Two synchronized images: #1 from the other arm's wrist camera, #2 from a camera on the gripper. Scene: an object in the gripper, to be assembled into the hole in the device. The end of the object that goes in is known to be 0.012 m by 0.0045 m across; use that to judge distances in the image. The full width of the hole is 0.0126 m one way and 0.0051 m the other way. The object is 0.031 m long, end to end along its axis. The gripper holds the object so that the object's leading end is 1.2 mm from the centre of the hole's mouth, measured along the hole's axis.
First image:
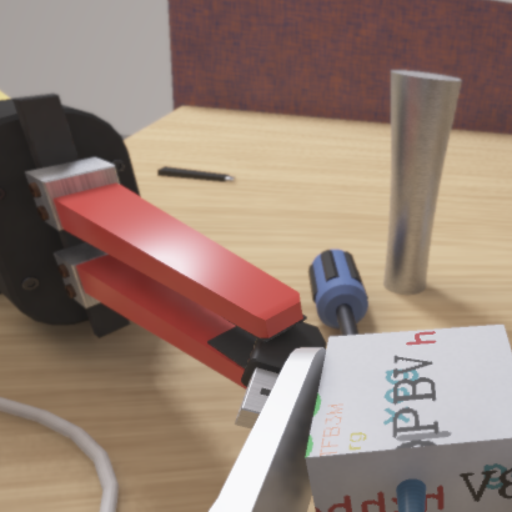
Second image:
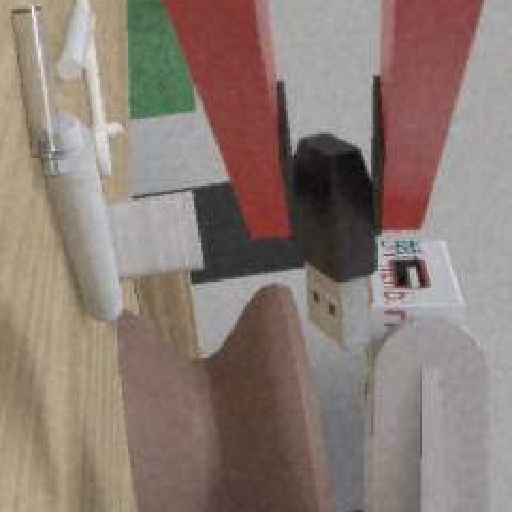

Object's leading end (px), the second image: (337, 332)
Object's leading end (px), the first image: (268, 425)
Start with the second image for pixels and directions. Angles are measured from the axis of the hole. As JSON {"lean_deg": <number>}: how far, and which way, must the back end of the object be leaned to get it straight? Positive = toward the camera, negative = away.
{"lean_deg": -2}
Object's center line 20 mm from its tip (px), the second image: (332, 215)
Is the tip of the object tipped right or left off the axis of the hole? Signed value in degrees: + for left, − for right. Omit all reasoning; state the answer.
-2
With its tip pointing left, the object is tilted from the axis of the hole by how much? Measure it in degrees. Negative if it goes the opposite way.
-2
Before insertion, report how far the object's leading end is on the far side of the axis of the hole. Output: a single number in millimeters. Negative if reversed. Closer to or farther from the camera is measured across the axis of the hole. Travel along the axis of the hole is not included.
-28.3
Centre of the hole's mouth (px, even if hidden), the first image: (408, 364)
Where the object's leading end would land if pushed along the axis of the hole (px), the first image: (267, 430)
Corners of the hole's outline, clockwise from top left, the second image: (392, 260), (420, 260), (426, 286), (396, 287)
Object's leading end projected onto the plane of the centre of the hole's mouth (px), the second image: (338, 339)
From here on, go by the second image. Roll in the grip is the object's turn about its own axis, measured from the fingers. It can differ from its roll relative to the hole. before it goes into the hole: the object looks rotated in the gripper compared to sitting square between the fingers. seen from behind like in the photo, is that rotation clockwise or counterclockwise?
counterclockwise
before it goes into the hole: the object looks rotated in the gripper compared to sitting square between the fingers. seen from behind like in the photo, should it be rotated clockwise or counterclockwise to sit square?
clockwise
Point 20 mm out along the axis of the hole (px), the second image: (410, 167)
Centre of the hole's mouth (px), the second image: (408, 273)
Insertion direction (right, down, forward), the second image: [0.05, 0.95, 0.32]
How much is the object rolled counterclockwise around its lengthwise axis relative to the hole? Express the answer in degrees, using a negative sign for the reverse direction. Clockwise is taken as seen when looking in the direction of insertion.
28
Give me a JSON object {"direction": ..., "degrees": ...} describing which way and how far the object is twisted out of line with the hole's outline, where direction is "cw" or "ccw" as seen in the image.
{"direction": "ccw", "degrees": 28}
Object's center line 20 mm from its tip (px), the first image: (287, 358)
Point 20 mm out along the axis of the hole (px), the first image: (407, 302)
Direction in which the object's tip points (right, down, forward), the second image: [0.09, 0.94, 0.34]
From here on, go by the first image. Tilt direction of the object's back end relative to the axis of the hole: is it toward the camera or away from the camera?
Away
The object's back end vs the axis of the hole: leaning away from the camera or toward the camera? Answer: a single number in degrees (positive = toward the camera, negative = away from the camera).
-2
